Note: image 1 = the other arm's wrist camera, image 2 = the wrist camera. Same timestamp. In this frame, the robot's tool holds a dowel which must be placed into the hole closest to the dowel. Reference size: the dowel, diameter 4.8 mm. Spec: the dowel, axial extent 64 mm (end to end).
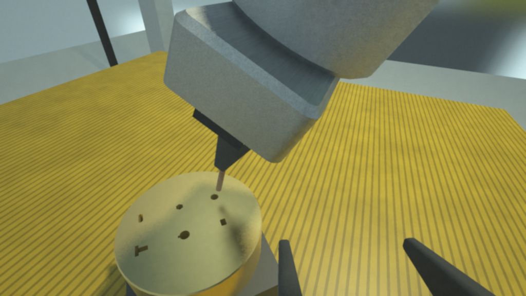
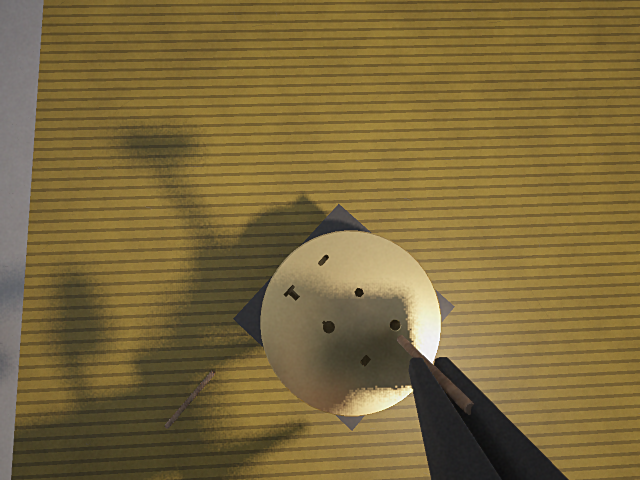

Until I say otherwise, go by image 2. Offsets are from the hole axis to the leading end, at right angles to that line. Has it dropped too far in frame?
Yes
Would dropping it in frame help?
No
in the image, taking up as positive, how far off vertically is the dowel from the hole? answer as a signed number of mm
-5.7 mm
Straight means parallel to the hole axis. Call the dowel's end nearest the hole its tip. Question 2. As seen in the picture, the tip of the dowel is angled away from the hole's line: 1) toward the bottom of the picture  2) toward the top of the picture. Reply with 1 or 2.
2
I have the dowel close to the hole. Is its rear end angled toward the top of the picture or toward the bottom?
Bottom
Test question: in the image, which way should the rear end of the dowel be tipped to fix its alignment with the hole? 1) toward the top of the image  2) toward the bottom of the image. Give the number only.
1
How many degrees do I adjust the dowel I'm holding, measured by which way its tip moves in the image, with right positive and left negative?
6.5°
